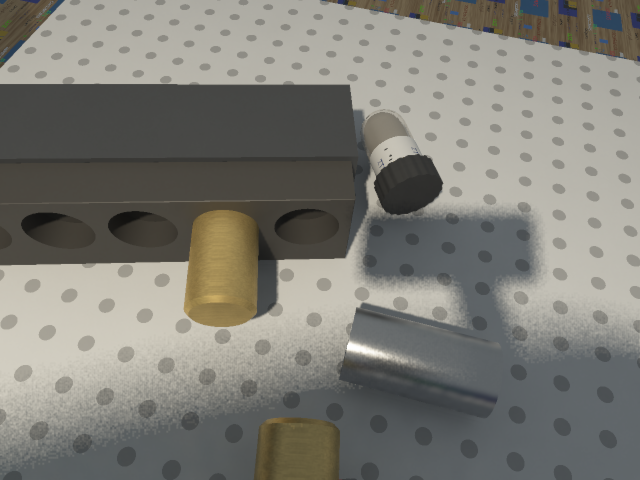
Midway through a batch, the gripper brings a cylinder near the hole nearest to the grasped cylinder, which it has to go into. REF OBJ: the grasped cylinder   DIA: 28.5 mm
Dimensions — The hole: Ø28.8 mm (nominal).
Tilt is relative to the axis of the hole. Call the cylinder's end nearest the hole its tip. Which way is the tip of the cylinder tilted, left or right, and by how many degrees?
Right, 5 degrees

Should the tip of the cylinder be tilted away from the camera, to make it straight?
Yes

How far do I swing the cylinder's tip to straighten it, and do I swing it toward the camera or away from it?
3°, away from the camera

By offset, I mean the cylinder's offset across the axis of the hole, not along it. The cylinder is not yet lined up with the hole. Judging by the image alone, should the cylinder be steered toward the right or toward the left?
Toward the right
